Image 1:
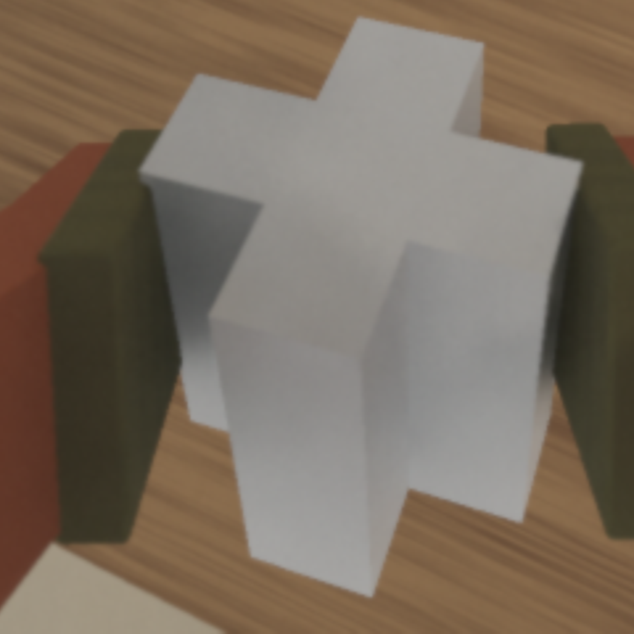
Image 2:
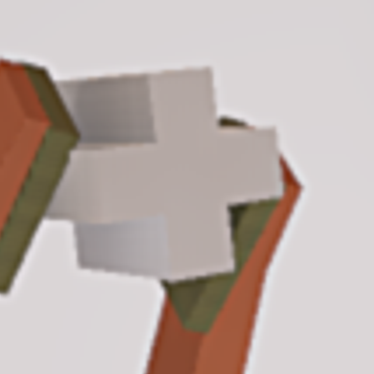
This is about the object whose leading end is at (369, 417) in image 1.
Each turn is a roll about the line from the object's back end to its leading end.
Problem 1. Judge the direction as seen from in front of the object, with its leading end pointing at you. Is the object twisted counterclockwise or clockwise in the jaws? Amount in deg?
counterclockwise, 19.4°
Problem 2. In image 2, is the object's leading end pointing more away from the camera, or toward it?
toward
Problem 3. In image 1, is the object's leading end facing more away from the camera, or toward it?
away
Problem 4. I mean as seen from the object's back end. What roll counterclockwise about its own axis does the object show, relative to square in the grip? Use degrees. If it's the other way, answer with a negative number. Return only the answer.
-19.4
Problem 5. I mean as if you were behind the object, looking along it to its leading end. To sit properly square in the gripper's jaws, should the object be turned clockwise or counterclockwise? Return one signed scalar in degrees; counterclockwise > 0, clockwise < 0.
19.4
